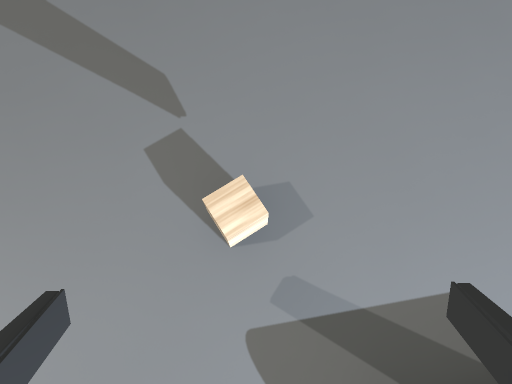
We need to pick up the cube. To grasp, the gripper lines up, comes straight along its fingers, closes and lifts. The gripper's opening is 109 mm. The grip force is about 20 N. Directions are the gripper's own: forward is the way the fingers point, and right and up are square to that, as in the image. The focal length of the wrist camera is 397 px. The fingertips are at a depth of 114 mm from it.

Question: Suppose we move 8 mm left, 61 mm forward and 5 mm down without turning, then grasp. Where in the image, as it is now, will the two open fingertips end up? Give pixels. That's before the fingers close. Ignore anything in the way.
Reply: (115, 235) and (364, 230)

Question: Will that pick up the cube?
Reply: No.
